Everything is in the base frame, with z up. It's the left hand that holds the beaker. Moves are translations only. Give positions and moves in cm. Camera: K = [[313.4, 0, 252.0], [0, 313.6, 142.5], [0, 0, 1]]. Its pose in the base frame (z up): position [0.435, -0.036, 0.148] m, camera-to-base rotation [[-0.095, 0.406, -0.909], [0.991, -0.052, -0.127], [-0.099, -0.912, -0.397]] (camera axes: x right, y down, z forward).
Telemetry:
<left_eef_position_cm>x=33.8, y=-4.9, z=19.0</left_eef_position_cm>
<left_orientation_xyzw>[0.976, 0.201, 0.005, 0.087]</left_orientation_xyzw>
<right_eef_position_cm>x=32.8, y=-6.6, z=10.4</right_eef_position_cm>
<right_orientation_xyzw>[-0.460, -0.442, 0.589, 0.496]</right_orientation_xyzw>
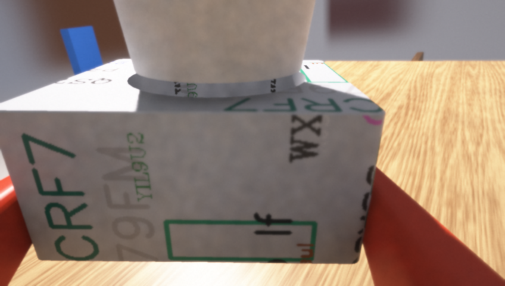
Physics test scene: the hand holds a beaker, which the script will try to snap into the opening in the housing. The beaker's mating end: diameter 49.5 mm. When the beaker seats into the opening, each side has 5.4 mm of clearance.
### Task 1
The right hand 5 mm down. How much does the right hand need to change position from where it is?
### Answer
x=0.0, y=0.0, z=-0.5
